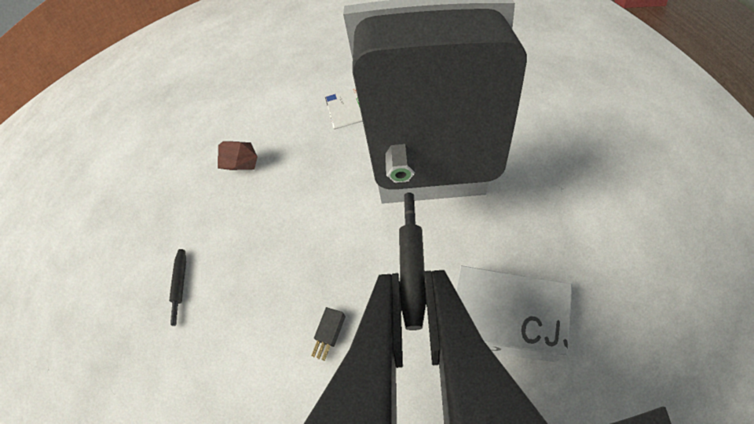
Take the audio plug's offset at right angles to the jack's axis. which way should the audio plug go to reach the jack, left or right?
left
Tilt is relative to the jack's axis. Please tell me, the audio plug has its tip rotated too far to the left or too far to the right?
Too far to the right.
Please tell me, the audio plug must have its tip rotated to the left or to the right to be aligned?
To the left.
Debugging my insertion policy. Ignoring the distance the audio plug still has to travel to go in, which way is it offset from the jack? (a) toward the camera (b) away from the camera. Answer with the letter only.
b
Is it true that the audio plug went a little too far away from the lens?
Yes
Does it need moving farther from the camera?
No.
